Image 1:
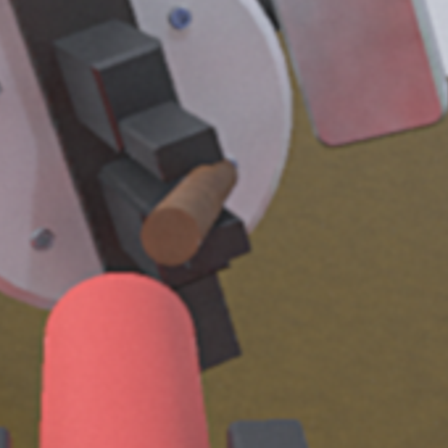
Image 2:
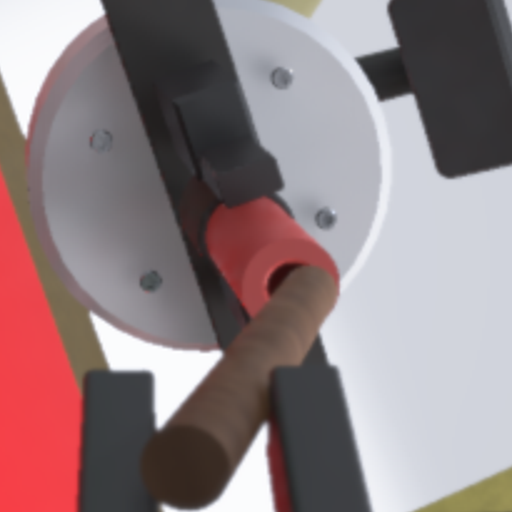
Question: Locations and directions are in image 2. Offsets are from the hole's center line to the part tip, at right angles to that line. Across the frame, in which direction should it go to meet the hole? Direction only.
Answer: right
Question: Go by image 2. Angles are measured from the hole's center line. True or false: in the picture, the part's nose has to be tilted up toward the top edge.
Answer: True
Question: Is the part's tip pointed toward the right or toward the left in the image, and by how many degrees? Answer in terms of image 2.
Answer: Toward the right, 19.9°
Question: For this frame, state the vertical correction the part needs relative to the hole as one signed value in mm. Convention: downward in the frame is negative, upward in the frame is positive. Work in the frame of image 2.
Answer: -6.2 mm
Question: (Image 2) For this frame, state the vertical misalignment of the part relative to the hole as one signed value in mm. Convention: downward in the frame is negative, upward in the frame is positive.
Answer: +6.2 mm
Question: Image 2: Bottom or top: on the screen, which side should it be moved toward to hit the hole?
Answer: bottom
